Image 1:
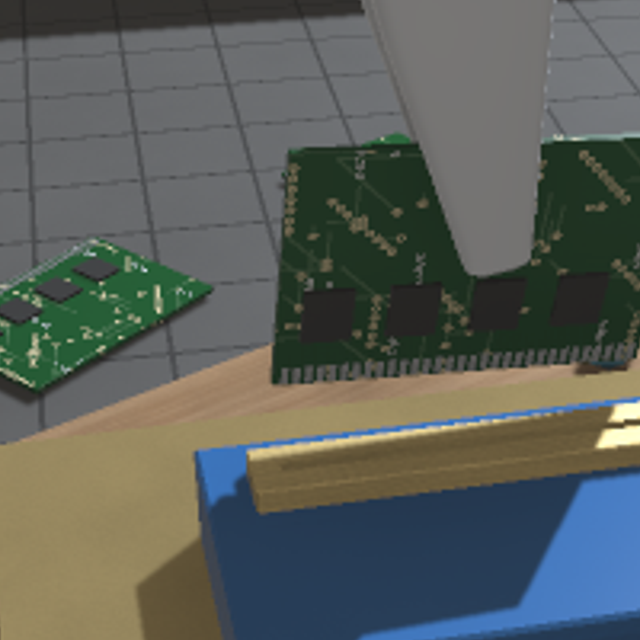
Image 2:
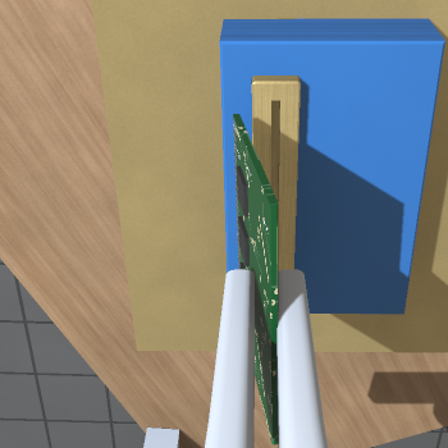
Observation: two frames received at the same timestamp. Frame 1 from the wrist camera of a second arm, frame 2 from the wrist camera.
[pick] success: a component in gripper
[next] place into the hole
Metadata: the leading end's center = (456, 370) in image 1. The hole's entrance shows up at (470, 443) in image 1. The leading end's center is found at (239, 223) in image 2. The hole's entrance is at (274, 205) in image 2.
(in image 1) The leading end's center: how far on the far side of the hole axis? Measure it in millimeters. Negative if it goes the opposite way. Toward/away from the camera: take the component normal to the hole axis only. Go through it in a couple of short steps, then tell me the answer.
Image 1: leading end at (456, 370), hole at (470, 443)
Image 2: leading end at (239, 223), hole at (274, 205)
Let g be the gap along the axis, d the offset away from image 1's camera, and s the offset to the right in image 1
s ≈ -2.8 mm
In image 1 it looks 12.2 mm out along the axis: 0.82 g + 0.57 d = 12.2
In image 2 it looks -9.5 mm across the axis (right is positive): -0.95 d + 0.31 s = -9.5
Solving: g = 8.6 mm, d = 9.1 mm
Answer: 9.1
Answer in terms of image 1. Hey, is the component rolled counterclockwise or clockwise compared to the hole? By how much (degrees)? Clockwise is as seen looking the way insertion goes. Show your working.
Across its leading end, its midline runs from (277, 383) to (628, 357)
Matched to the hole, that would run from (277, 381) to (628, 358)
So it's rolled about 1° counterclockwise
Answer: Counterclockwise, 1°
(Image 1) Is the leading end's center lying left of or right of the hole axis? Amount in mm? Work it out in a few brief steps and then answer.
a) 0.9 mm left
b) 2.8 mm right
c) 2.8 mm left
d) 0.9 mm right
Leading end at (456, 370), hole at (470, 443)
Gap along the axis ≈ 8.5 mm
Pushed straight in, it lands at (455, 412)
Its miss has a component of 16.6 px left
Scale that way ≈ 5.92 px/mm
Offset = 16.6 / 5.92 = 2.8 mm
Answer: c
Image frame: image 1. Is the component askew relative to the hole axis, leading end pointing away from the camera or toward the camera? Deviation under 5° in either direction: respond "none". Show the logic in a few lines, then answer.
If it were straight, the component would be seen about 58° from end-on
It's seen about 48° from end-on
Its tail end leans 58 - 48 = 10° toward the camera, so its leading end points away from the camera
Answer: Away
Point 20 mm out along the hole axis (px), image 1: (475, 340)
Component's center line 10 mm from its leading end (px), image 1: (465, 324)
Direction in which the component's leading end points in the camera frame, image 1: [-0.09, 0.66, 0.75]
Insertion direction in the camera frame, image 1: [0.01, 0.78, 0.62]
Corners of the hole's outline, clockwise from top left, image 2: (271, 101), (280, 101), (277, 292), (269, 292)
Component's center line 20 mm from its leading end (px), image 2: (252, 265)
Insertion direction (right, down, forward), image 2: [0.01, -0.50, 0.87]
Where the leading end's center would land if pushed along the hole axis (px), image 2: (240, 205)
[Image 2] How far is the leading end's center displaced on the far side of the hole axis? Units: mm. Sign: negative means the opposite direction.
0.3
